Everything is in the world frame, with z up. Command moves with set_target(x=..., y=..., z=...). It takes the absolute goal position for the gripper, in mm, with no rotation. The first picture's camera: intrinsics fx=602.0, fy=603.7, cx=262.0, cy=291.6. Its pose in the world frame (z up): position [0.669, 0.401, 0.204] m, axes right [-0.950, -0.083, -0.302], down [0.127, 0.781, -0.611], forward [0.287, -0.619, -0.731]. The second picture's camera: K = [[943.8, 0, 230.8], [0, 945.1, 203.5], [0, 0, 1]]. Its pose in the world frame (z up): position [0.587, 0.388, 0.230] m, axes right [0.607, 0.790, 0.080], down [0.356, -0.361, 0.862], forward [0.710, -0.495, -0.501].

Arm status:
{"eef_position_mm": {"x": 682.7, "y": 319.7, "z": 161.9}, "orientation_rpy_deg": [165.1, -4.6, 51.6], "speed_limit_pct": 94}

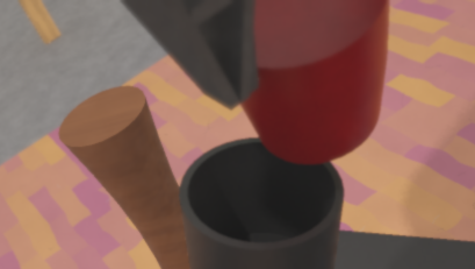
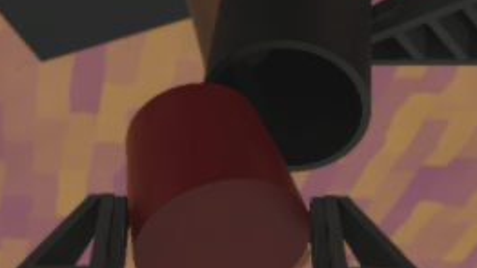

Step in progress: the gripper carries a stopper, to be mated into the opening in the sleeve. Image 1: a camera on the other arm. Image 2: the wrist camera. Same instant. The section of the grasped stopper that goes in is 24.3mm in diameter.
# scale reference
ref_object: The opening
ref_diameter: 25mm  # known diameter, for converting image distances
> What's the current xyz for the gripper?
{"x": 682.7, "y": 319.7, "z": 161.9}
